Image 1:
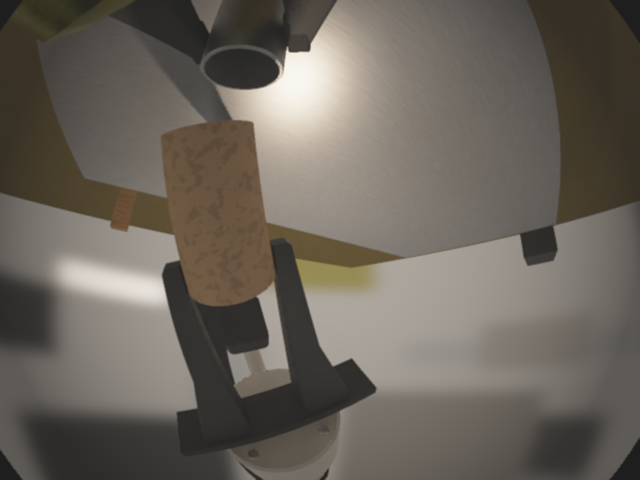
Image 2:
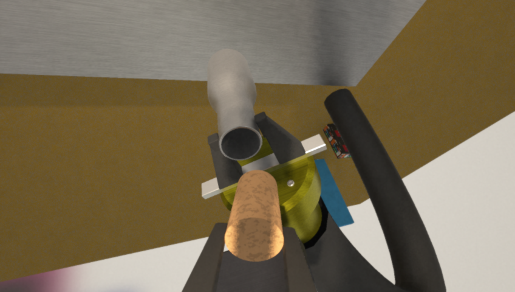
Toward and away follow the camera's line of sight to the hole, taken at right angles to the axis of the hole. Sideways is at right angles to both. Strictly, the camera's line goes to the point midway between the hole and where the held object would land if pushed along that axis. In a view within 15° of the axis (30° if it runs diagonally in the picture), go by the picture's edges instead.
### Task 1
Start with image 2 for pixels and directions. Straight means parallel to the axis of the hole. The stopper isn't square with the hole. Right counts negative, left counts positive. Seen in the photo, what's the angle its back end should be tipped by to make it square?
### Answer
-9°

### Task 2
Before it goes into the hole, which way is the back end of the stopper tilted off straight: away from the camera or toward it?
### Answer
The back end is tilted 15° toward the camera.

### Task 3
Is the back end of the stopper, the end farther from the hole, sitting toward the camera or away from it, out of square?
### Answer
Toward the camera

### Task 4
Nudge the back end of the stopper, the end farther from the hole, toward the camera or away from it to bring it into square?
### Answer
Away from it

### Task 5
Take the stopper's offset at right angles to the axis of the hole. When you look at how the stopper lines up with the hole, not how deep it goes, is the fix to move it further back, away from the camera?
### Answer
No

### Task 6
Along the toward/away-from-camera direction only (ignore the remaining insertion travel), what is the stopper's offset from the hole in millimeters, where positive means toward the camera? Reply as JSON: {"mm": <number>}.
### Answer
{"mm": -13}

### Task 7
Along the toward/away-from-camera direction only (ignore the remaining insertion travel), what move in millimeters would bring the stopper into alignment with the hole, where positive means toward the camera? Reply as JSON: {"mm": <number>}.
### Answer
{"mm": 13}

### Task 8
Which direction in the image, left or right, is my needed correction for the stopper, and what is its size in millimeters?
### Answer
Left, 5 mm

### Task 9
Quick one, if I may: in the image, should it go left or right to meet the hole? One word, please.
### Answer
left

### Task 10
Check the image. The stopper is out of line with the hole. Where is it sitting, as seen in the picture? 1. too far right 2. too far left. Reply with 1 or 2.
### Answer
1
